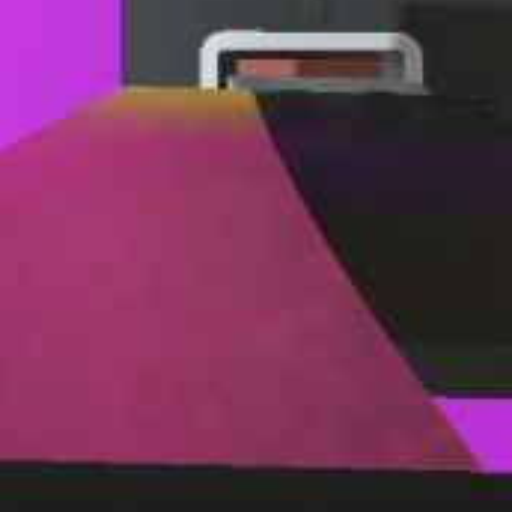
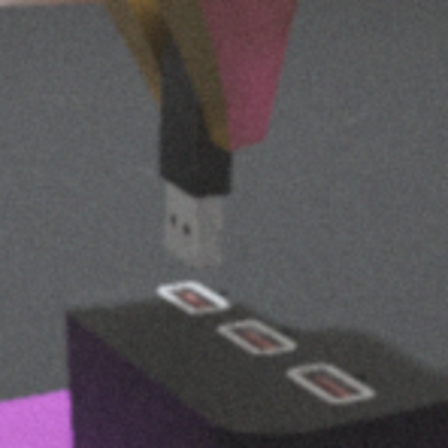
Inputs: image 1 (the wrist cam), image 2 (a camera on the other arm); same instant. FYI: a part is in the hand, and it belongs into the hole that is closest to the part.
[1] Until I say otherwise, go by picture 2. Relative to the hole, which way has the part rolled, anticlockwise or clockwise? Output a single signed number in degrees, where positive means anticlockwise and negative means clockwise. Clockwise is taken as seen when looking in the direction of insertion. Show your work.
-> Across its tip, its midline runs from (178, 258) to (204, 255)
Matched to the hole, that would run from (178, 258) to (203, 255)
So it's rolled about 2° clockwise
Answer: -2
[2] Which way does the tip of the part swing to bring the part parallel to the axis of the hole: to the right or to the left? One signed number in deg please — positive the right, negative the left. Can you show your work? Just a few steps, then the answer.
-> Tip at (191, 257)
20 mm back along its center line: (196, 135)
If it were straight, that would be at (188, 134)
The difference has a component of 7.5 px to the right
At about 6.33 px/mm, that's 7.5 / 6.33 = 1.2 mm
Its tail end leans asin(1.2 / 20) = 3° that way, so its tip points to the left
Answer: 3
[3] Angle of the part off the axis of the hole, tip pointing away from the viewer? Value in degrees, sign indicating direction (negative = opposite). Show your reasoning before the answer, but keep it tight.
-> If it were straight, the part would be seen about 74° from end-on
It's seen about 72° from end-on
Its tail end leans 74 - 72 = 2° toward the viewer, so its tip points away from the viewer
Answer: 2
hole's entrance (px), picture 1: (311, 85)
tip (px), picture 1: (322, 112)
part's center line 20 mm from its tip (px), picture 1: (383, 186)
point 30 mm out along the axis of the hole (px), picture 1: (370, 215)
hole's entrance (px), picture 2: (193, 298)
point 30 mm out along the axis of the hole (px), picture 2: (189, 115)
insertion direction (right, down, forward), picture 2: [0.00, 0.94, 0.34]
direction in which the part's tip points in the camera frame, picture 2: [-0.06, 0.93, 0.36]
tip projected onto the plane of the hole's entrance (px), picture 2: (192, 298)
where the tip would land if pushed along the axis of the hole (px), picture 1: (311, 88)
